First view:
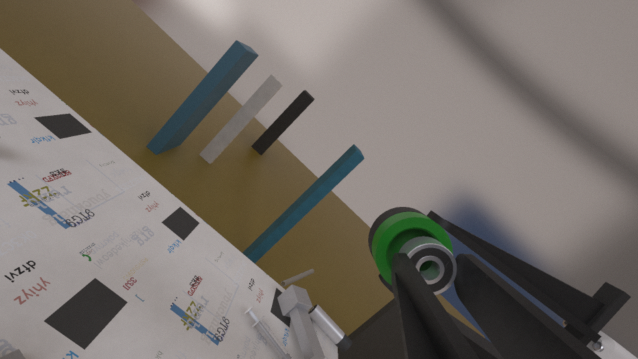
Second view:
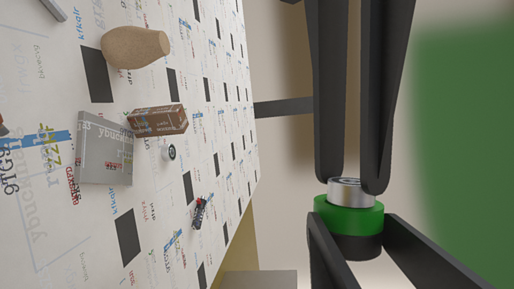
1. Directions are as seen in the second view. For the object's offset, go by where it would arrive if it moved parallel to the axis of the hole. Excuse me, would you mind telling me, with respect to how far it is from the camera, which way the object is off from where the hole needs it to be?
Too near the camera

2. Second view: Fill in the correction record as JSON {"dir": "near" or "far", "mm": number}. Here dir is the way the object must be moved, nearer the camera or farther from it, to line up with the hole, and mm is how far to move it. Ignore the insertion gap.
{"dir": "far", "mm": 3.9}

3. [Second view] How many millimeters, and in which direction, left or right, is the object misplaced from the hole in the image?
1.3 mm, right
